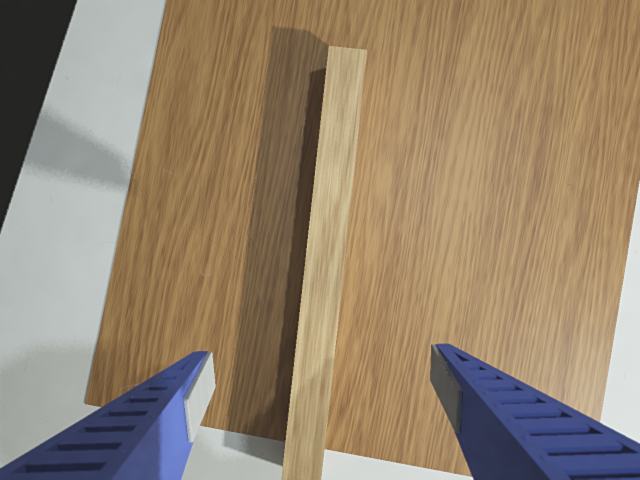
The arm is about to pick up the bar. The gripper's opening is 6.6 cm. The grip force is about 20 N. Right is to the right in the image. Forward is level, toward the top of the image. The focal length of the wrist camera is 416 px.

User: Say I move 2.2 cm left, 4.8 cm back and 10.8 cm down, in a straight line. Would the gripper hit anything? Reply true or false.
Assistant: true
